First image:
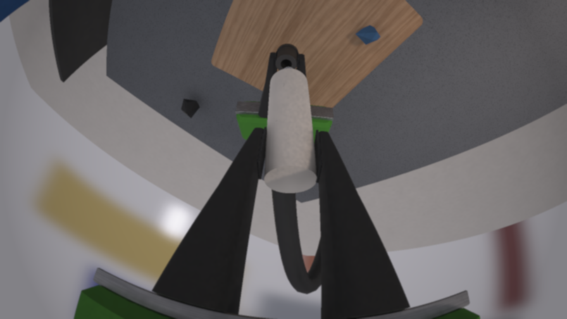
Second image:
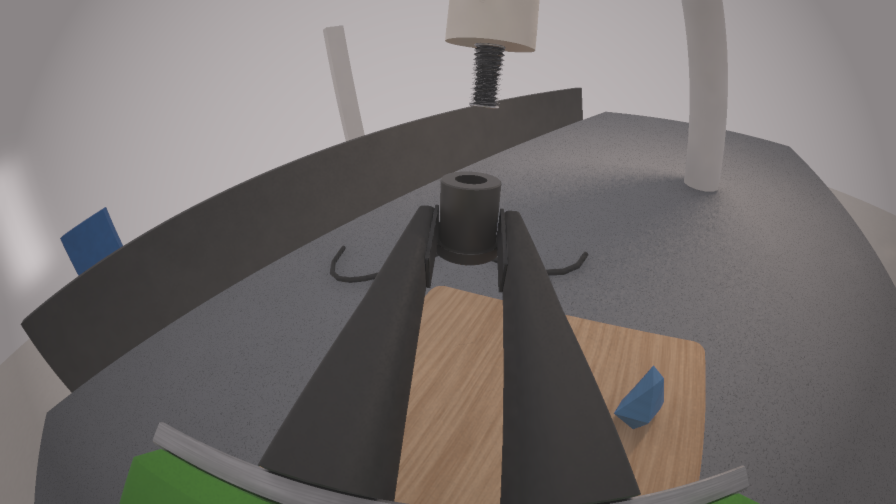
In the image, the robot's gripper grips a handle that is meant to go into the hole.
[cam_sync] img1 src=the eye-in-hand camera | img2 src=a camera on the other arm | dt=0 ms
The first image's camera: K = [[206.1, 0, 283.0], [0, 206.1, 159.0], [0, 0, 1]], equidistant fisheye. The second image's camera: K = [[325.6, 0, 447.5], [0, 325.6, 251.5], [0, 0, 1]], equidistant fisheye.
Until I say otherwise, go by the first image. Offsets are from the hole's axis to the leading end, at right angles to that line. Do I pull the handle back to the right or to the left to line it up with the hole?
left

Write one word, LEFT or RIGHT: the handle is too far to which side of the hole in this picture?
RIGHT

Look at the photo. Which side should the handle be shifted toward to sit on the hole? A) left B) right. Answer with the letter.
A

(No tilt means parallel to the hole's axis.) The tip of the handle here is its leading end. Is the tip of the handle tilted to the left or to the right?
The tip is tilted to the left.

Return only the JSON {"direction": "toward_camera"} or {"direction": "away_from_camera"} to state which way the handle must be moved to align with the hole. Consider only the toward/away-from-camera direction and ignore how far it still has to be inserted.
{"direction": "away_from_camera"}

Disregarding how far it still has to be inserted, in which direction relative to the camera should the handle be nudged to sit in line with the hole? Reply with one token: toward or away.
away

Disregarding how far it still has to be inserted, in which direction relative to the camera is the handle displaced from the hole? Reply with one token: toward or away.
toward
